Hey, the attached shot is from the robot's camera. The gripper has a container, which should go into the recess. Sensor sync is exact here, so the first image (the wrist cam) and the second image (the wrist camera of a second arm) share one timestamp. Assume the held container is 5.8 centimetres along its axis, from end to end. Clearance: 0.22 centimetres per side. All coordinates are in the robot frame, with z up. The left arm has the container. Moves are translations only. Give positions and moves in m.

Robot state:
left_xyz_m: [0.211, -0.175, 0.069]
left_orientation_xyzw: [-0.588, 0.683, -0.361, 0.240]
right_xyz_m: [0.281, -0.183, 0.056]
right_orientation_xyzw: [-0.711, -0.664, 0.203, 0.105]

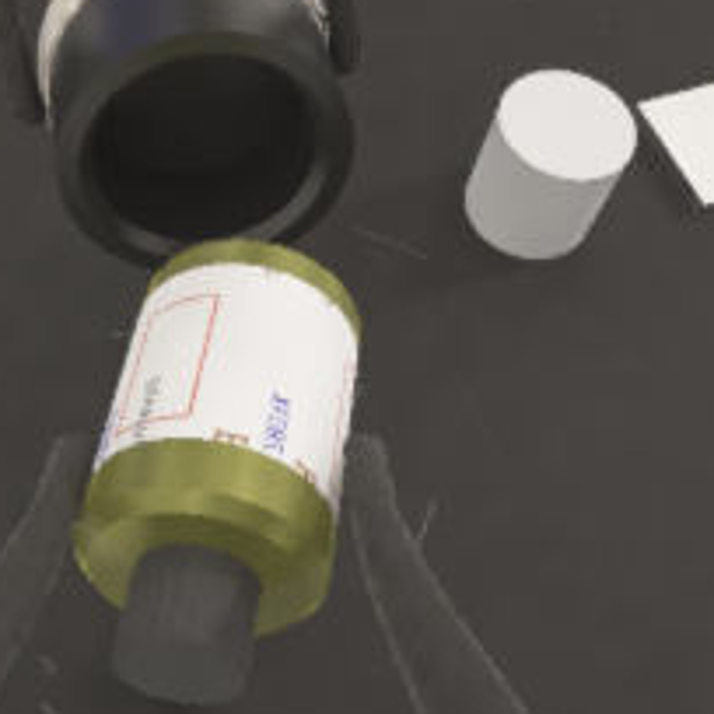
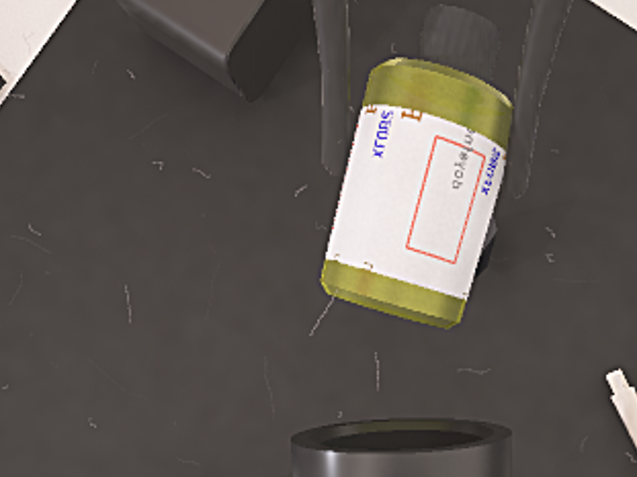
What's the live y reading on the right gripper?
-0.183 m
